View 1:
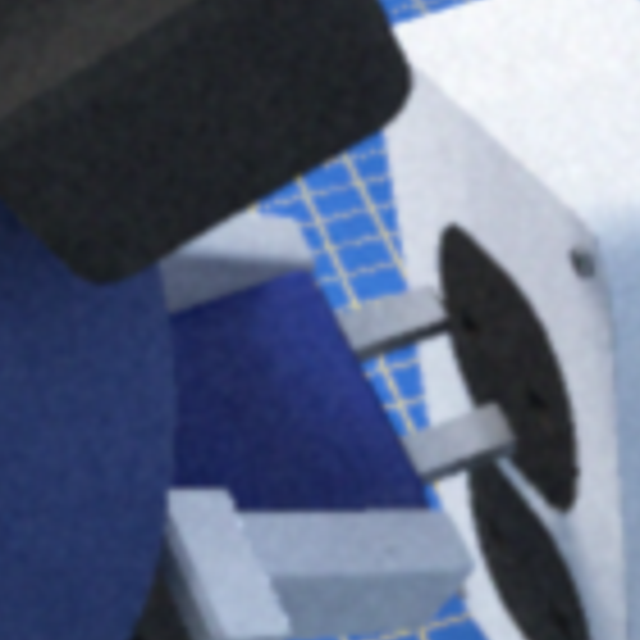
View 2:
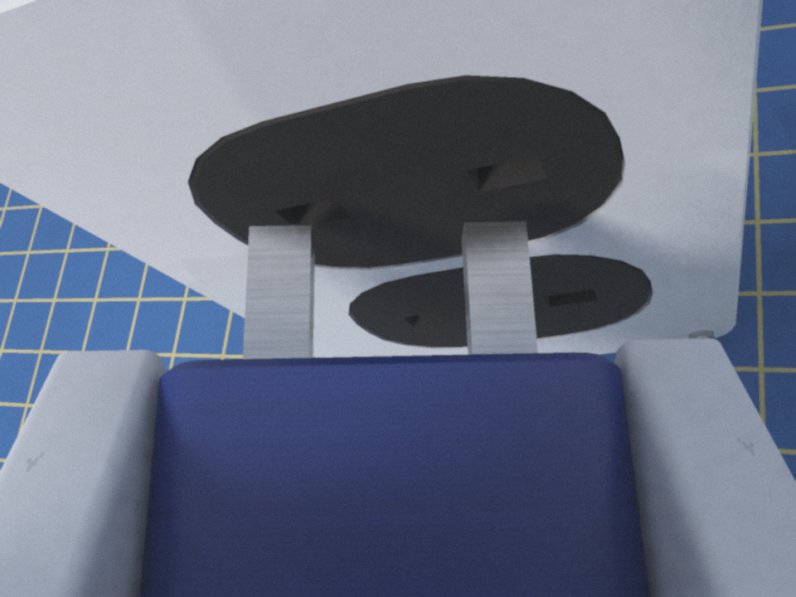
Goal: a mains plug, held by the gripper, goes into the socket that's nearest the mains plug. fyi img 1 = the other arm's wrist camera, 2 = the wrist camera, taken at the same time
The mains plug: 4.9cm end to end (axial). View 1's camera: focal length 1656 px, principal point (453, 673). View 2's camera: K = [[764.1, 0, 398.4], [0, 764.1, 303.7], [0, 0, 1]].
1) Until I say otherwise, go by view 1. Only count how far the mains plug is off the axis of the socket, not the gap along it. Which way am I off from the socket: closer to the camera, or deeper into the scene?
Deeper into the scene.
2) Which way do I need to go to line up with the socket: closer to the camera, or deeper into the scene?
Closer to the camera.
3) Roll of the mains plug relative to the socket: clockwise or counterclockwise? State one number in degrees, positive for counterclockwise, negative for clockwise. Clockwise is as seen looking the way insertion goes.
-21
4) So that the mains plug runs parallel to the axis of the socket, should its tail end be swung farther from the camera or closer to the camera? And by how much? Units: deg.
0 deg
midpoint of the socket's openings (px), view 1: (504, 369)
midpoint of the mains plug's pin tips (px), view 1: (473, 366)
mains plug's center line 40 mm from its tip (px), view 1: (202, 462)
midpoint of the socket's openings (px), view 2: (406, 195)
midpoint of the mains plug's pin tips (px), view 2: (388, 228)
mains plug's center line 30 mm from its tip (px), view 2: (393, 524)
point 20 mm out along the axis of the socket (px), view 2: (411, 376)
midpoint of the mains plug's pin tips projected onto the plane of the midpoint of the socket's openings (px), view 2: (387, 195)
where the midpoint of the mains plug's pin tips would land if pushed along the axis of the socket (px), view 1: (498, 357)
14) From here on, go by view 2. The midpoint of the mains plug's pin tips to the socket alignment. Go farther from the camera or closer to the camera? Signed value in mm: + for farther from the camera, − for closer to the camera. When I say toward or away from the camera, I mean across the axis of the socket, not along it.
+0.1
